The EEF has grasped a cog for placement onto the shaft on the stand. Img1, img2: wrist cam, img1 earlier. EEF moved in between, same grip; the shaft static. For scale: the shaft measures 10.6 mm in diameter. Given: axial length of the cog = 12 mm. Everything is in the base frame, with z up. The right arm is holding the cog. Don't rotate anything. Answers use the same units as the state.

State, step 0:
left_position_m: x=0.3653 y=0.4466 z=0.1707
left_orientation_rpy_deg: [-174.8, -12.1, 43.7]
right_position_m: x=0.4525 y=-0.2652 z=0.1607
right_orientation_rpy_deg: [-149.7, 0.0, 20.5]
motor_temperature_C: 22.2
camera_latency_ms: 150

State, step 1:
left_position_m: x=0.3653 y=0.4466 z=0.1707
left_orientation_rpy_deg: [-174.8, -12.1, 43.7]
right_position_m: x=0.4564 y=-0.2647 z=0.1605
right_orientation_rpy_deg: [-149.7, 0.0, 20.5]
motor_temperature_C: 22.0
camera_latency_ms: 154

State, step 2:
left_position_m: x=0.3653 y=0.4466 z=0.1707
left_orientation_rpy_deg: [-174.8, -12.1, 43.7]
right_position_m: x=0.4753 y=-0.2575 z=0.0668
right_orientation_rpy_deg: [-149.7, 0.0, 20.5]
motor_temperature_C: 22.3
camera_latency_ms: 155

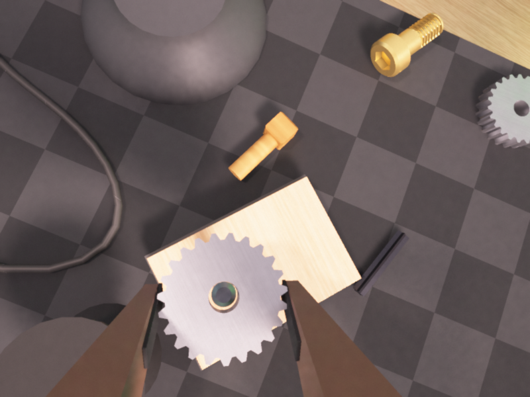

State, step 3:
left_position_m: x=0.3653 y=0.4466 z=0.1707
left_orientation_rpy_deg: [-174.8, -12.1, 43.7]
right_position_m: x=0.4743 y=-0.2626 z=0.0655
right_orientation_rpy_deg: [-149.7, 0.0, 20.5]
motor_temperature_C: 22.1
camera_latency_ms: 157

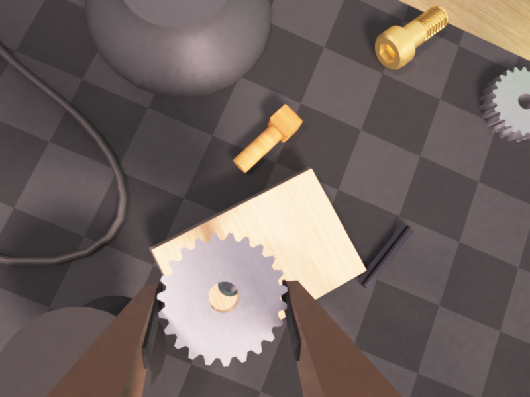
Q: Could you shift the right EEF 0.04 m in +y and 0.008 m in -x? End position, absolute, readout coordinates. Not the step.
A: x=0.4663 y=-0.2226 z=0.0655
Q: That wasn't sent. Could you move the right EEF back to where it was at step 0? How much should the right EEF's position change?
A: x=-0.0218 y=-0.0026 z=0.0952
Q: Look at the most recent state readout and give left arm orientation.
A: [-174.8, -12.1, 43.7]
